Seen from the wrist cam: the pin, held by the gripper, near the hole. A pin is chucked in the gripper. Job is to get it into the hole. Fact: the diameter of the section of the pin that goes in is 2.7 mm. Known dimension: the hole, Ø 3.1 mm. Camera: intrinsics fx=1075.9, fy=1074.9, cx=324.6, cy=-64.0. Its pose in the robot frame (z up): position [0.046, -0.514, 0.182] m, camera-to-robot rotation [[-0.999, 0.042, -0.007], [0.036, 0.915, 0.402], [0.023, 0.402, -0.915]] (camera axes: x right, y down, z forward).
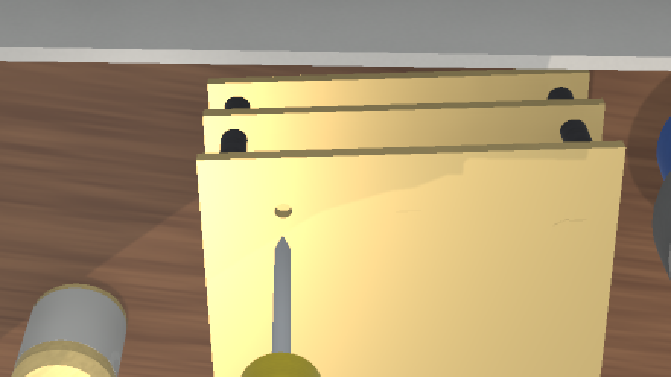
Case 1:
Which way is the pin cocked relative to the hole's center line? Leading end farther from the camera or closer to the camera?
farther
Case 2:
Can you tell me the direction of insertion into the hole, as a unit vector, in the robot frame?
[0.00, 0.00, -1.00]
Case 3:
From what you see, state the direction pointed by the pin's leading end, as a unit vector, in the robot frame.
[0.01, 0.13, -0.99]
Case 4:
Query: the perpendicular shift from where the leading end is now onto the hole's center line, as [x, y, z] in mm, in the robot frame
[0.0, 0.0, 0.0]
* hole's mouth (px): (283, 211)
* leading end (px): (282, 237)
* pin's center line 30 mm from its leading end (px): (281, 351)
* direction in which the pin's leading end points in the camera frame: [-0.03, -0.28, 0.96]
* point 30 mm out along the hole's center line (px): (280, 337)
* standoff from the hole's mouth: 7.0 mm
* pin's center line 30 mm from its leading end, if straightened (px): (280, 373)
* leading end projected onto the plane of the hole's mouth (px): (283, 211)
